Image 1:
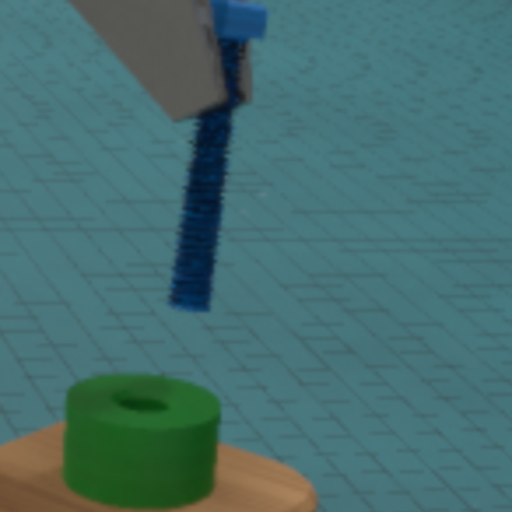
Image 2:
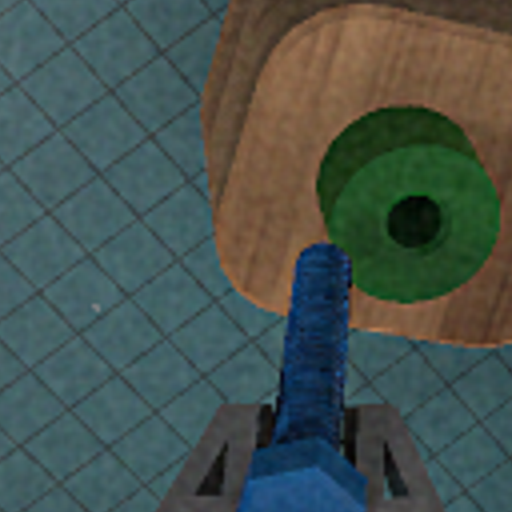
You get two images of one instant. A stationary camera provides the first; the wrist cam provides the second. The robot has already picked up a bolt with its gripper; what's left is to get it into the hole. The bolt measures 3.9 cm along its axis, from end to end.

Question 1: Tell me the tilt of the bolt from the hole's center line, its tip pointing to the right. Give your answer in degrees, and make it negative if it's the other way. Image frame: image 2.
10.1
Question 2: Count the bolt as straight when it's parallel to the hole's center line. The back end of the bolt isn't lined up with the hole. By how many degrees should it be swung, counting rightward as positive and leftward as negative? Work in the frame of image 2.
+10.1°
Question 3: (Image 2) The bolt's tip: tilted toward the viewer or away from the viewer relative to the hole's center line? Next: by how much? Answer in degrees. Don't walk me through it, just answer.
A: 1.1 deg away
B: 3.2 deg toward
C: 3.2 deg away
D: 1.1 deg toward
C
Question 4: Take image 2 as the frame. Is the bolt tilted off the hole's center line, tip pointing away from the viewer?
yes
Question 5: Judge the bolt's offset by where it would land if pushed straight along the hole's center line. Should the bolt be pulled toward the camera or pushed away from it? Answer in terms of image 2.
pushed
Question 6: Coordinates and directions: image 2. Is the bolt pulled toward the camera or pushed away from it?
pulled
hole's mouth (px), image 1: (144, 400)
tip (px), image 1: (188, 308)
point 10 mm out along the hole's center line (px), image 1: (149, 324)
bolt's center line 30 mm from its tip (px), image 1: (221, 70)
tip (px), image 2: (323, 266)
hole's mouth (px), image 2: (416, 225)
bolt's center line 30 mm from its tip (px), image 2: (304, 455)
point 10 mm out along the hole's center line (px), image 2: (434, 272)
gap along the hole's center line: 9 mm
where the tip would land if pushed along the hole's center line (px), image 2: (312, 224)
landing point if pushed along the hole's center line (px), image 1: (183, 374)
